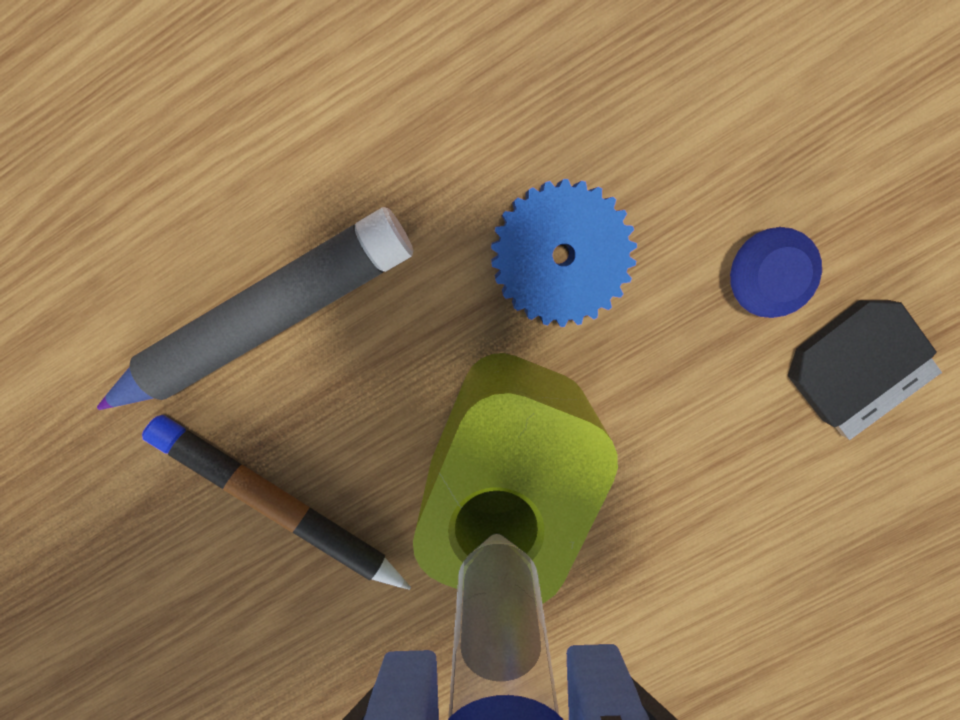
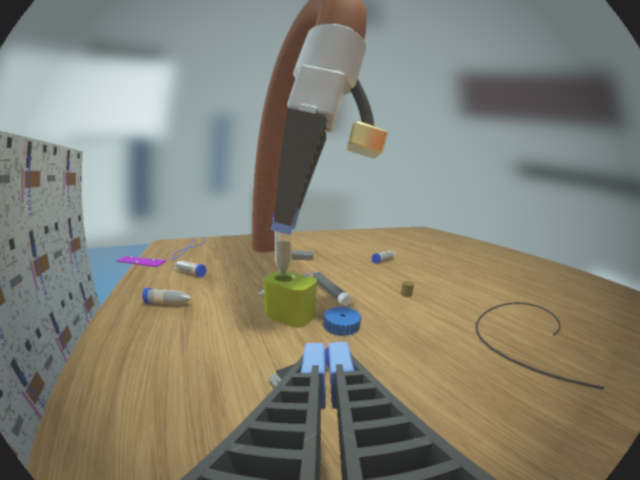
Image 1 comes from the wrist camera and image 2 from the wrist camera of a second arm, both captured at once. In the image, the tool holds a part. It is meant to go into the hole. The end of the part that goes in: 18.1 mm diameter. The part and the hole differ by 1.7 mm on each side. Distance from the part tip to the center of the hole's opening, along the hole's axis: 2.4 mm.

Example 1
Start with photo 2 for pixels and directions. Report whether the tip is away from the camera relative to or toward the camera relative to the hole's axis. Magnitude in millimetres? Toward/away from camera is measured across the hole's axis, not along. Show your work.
Photo 2: tip at (283, 275), hole at (284, 277)
Photo 1: tip at (496, 542), hole at (496, 532)
Let g be the gap along the axis, d the offset away from photo 2's camera, and s the offset to the right in photo 2
s ≈ -1.5 mm
In photo 2 it looks 2.3 mm out along the axis: 0.93 g + 0.38 d = 2.3
In photo 1 it looks 0.0 mm across the axis (right is positive): -0.98 d - 0.18 s = 0.0
Solving: g = 2.4 mm, d = 0.3 mm
Answer: Away, 0.3 mm
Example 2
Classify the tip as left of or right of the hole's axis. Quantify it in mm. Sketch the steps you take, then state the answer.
Tip at (283, 275), hole at (284, 277)
Gap along the axis ≈ 2.4 mm
Pushed straight in, it lands at (283, 277)
Its miss has a component of 1.3 px left
Scale that way ≈ 0.88 px/mm
Offset = 1.3 / 0.88 = 1.5 mm
Answer: Left, 1.5 mm
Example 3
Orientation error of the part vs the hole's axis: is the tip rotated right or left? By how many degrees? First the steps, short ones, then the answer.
Tip at (283, 275)
30 mm back along its center line: (283, 249)
If it were straight, that would be at (283, 249)
The difference has a component of 0.0 px left
At about 0.91 px/mm, that's 0.0 / 0.91 = 0.0 mm
Its back end leans asin(0.0 / 30) = 0° that way
Answer: 0 degrees
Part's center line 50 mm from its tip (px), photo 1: (502, 694)
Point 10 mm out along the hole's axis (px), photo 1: (497, 553)
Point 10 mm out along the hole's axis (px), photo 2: (284, 269)
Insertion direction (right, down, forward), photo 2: [-0.05, 0.97, 0.22]
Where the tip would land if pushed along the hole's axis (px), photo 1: (496, 537)
